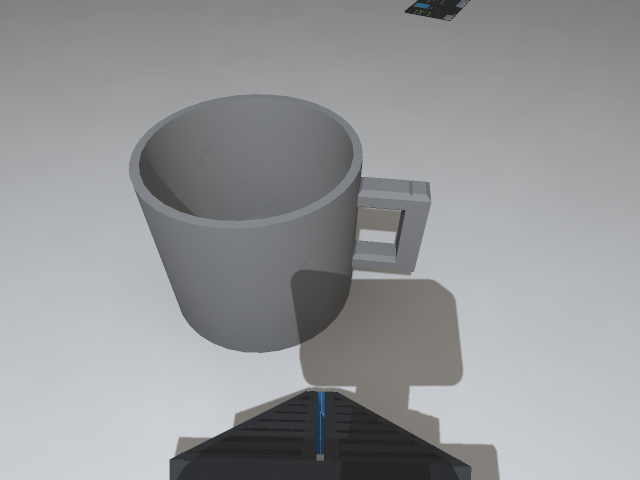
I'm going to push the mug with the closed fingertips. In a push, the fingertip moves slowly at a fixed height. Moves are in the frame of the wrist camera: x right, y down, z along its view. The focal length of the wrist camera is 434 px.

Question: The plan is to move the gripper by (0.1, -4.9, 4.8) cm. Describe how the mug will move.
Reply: It slides, and turns counterclockwise by about 25° (seen from above).

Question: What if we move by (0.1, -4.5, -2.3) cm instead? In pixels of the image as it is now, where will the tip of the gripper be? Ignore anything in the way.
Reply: (324, 298)

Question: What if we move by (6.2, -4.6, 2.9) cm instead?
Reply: (461, 280)

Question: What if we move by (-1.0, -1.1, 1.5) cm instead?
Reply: (297, 370)
